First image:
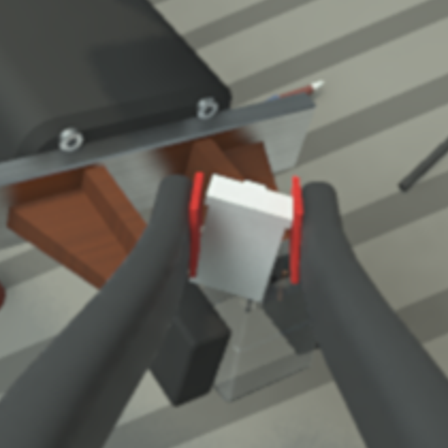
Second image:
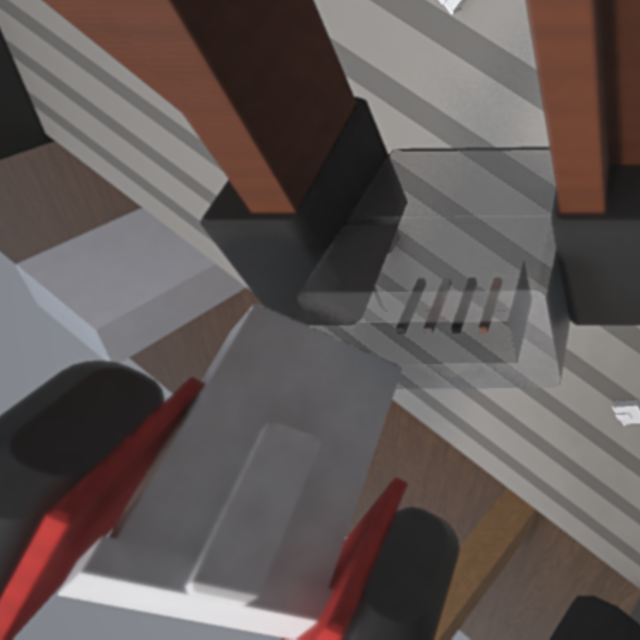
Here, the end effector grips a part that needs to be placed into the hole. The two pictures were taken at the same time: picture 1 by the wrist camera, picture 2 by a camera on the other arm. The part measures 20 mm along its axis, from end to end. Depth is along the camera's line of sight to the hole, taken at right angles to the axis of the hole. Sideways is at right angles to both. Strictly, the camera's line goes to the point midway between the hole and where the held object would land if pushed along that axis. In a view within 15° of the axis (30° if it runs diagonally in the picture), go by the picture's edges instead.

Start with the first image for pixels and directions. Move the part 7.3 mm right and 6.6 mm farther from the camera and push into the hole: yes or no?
No. Tilt the part's rear end 4° left and 4° farther from the camera, pivoting on its tip. Turn it 46° counterclockwise, as seen from its rear end. Then make that move, and push it straight in.
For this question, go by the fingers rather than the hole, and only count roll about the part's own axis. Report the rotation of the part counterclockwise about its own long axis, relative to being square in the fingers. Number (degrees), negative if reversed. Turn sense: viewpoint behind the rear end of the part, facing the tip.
-8
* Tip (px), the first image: (227, 282)
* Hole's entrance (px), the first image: (270, 271)
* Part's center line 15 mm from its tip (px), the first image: (245, 220)
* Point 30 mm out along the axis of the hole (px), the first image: (300, 134)
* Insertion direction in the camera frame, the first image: [-0.13, 0.86, 0.50]
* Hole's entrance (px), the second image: (437, 343)
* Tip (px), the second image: (321, 347)
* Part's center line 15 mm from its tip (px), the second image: (240, 523)
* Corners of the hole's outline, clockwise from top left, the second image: (351, 323), (507, 321), (517, 362), (370, 364)
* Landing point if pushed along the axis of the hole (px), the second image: (325, 340)
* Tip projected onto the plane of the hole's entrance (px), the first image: (226, 285)
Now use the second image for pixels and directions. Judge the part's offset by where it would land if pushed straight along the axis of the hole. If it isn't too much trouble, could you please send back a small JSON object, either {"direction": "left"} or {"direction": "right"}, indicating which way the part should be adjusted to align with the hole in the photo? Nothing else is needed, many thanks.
{"direction": "right"}
